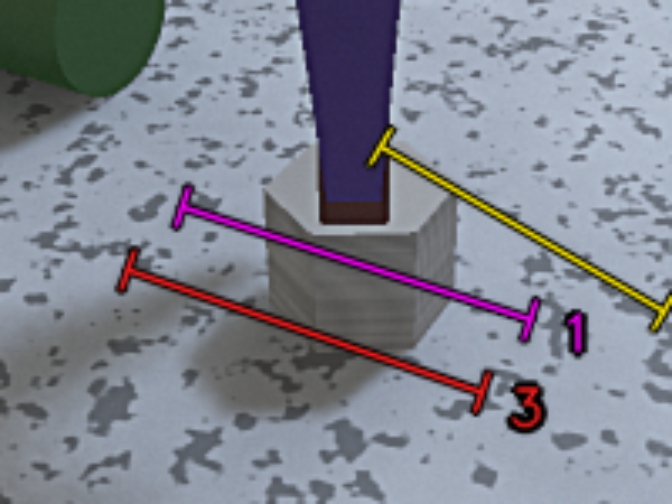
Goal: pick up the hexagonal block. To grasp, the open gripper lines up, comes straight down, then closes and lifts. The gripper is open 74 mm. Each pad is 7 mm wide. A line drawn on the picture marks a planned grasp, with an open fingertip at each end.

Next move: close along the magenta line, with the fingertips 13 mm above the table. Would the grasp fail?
No
